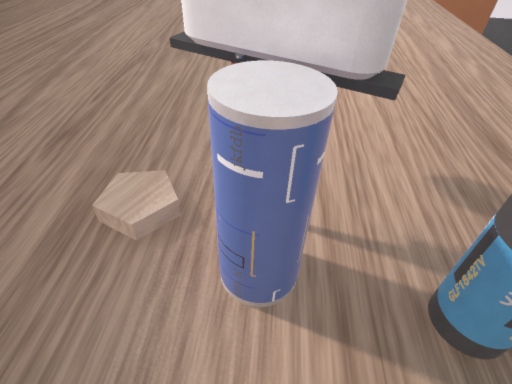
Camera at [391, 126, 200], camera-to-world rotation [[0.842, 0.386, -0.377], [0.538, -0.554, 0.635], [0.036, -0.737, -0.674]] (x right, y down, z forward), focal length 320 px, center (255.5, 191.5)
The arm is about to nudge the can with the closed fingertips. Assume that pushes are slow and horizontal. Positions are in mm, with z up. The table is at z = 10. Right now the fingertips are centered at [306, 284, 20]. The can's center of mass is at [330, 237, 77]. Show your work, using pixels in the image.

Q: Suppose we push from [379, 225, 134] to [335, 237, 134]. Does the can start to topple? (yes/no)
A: Center of mass: [263, 201]
Path: [371, 160] to [278, 110]
The push is 124 mm up, and the edge of the base is 26 mm past the center of mass.
Tipping takes table friction over about 0.2, and most tables have more.
Answer: yes
